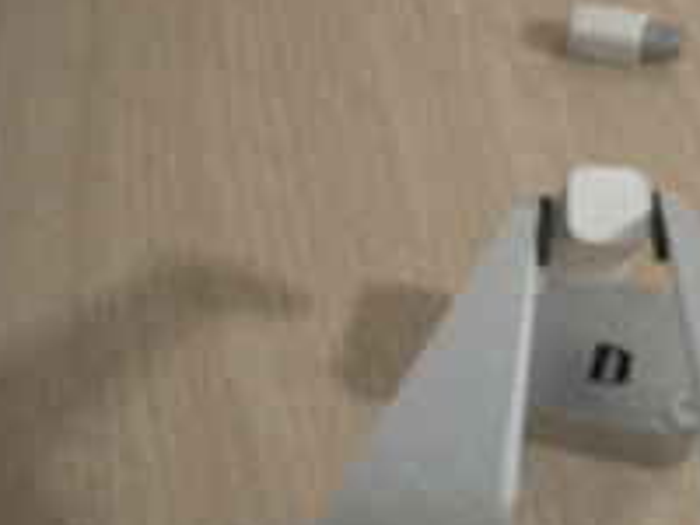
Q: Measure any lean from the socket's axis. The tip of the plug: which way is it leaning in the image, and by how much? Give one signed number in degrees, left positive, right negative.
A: 10.8°
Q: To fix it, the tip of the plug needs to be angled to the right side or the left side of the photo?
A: It needs to be angled to the right side.
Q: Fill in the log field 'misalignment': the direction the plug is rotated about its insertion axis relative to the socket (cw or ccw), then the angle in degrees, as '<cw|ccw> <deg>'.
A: ccw 15.4
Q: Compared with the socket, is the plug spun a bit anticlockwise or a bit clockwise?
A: anticlockwise
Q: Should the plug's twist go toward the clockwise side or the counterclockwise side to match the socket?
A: clockwise
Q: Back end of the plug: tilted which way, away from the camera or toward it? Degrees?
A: Toward the camera, 6.5°
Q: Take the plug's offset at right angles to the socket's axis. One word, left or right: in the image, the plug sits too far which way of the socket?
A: left
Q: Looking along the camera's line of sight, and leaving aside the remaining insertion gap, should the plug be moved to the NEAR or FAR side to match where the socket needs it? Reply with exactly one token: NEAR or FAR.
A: NEAR
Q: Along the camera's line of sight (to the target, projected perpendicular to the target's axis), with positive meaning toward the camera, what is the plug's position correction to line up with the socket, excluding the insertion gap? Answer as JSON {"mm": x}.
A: {"mm": 8.2}
